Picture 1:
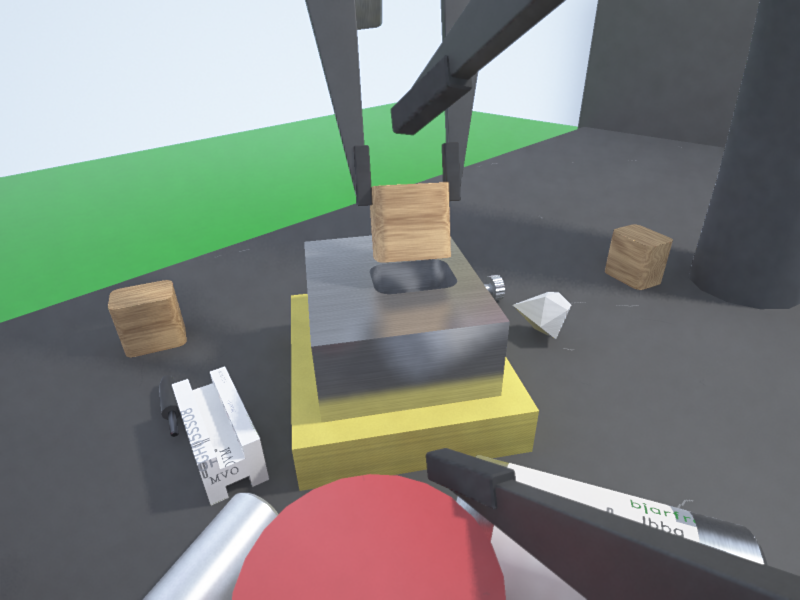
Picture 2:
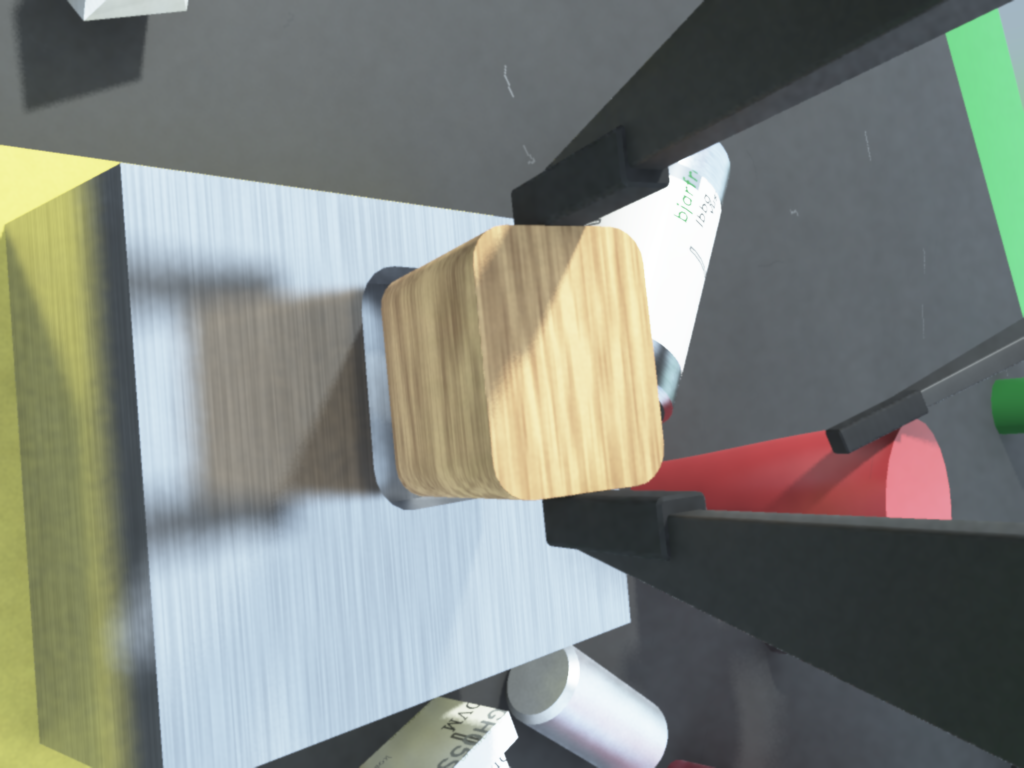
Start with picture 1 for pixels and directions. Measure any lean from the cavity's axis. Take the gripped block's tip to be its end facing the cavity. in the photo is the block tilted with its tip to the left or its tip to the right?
right

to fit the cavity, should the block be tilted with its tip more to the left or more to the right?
left

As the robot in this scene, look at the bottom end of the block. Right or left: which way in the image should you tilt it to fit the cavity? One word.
left

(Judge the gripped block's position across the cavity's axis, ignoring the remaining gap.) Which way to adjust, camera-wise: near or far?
Near.

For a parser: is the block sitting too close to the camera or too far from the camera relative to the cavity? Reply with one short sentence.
It is too far from the camera.

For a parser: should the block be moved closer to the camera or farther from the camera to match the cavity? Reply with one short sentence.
It should be moved closer to the camera.

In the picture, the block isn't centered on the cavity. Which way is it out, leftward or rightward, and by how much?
Leftward, 0.7 mm

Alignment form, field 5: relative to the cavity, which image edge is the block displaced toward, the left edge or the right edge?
Left edge

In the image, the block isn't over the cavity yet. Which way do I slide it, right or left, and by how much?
Right, 0.7 mm

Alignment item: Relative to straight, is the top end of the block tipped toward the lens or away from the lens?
The top end is tipped 20° away from the lens.
